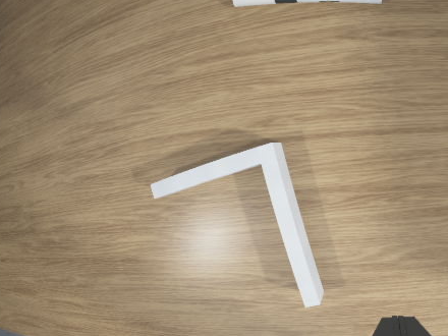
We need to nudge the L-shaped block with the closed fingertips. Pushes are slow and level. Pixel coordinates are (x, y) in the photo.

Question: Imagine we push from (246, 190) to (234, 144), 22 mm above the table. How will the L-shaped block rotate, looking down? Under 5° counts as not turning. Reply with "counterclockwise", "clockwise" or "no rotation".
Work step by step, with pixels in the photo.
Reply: In the photo, it goes mostly up.
The center of mass is at (253, 201).
The push's line passes through the center of mass.
Pushing up, through the center of mass, slides it with almost no turn.
Answer: no rotation
